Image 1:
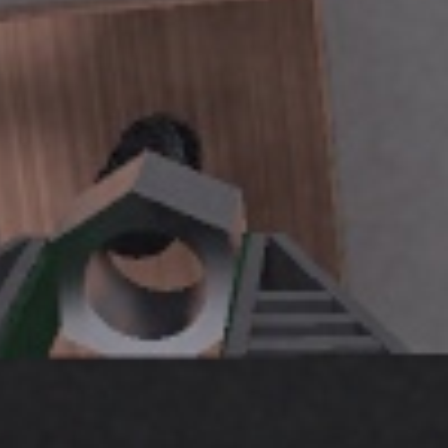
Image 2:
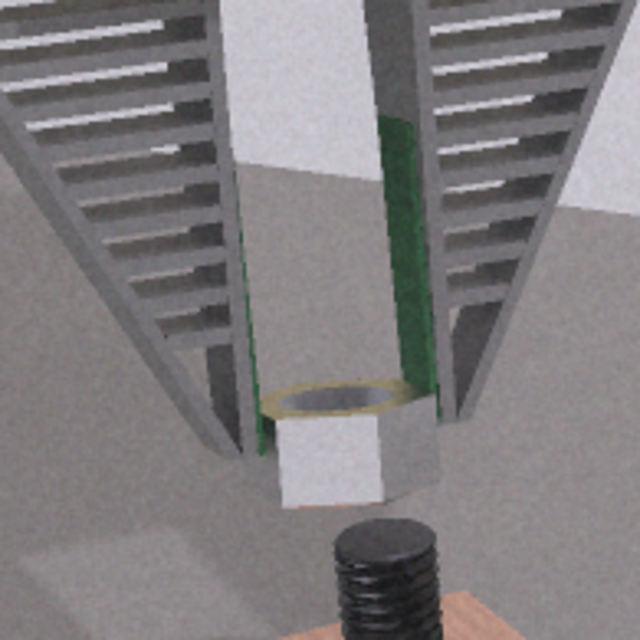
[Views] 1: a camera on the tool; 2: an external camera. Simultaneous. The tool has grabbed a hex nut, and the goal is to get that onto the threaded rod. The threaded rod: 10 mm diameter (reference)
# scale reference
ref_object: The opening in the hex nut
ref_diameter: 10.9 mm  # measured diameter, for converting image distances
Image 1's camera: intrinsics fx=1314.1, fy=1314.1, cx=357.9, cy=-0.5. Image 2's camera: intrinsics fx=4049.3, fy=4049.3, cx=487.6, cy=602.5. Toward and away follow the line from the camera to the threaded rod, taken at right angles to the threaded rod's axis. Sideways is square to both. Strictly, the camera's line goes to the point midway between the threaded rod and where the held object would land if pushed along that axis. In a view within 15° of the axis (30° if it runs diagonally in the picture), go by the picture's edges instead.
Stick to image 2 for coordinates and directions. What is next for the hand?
Tilt the hex nut's rear end 9.8 deg to the near side, pivoting on its leading end. Move the hex nut 3.4 mm right. Then push it straight on.
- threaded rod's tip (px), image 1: [135, 212]
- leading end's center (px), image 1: [162, 239]
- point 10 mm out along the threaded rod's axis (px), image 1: [119, 247]
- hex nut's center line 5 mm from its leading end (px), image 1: [153, 265]
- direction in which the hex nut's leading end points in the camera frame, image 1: [0.03, -0.31, 0.95]
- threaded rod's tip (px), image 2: [384, 537]
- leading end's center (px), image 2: [343, 487]
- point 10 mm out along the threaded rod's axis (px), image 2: [375, 439]
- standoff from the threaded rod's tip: 5.5 mm
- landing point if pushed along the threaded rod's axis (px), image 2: [348, 541]
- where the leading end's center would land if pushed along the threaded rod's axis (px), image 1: [169, 220]
